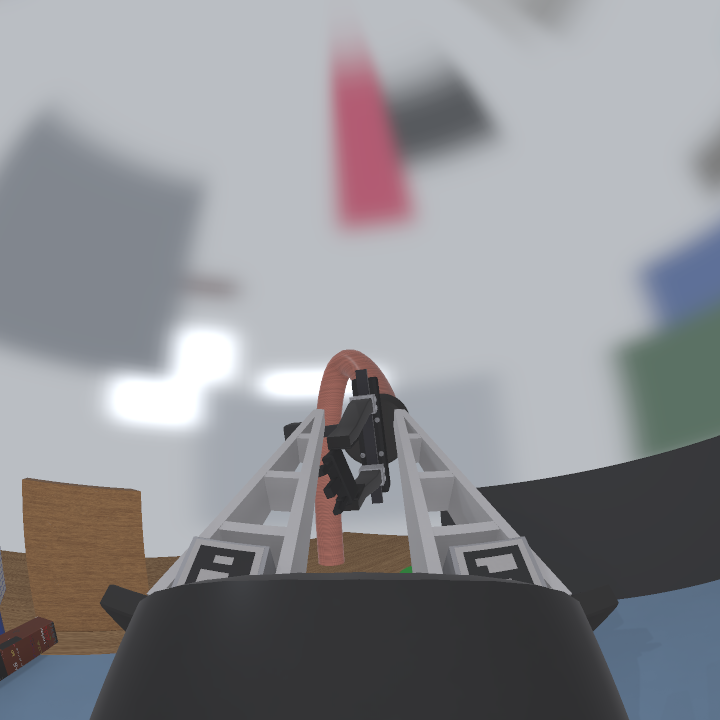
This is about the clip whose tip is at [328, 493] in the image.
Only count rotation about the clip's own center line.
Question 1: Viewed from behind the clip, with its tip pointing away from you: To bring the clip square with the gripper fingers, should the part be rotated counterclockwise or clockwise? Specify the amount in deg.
15 deg counterclockwise
